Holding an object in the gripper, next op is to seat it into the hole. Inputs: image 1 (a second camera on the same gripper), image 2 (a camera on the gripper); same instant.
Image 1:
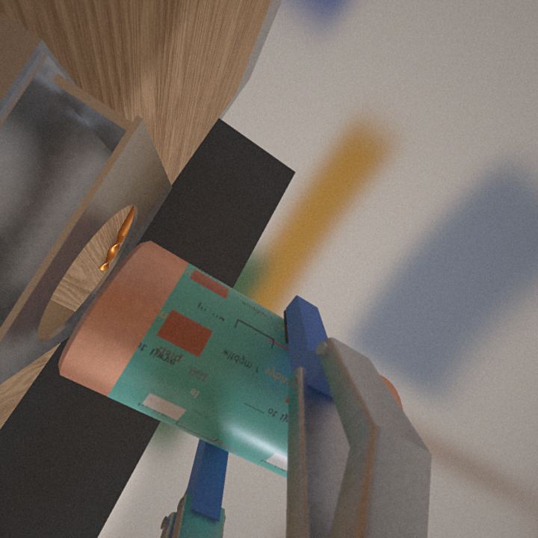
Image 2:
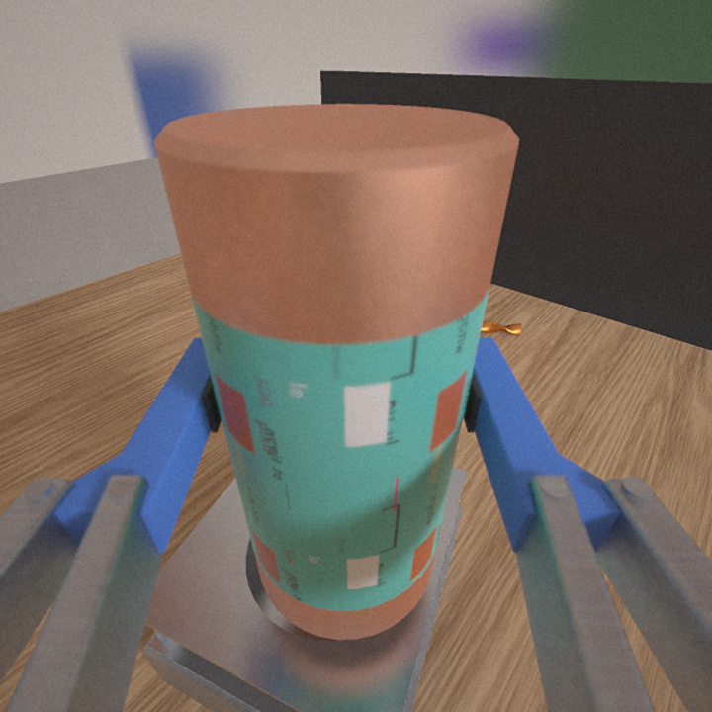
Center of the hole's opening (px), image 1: (94,271)
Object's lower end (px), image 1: (106,301)
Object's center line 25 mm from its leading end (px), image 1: (158,329)
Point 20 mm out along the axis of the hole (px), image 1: (136,293)
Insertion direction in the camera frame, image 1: [-0.83, -0.51, -0.21]
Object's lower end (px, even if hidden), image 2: (345,545)
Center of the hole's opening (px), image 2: (330,546)
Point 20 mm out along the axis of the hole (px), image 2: (328,517)
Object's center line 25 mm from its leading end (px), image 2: (345,505)
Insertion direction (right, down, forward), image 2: [0.00, 0.81, 0.58]
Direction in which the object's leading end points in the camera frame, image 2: [0.00, 0.81, 0.58]
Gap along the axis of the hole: 11.7 mm
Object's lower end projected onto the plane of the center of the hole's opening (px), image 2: (346,562)
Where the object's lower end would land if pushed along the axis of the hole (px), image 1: (80,288)
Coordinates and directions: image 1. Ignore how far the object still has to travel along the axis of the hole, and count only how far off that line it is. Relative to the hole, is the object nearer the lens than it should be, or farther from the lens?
Nearer
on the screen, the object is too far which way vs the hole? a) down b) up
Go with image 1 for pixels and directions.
a
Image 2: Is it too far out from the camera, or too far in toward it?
Too far in toward the camera, 6.9 mm.
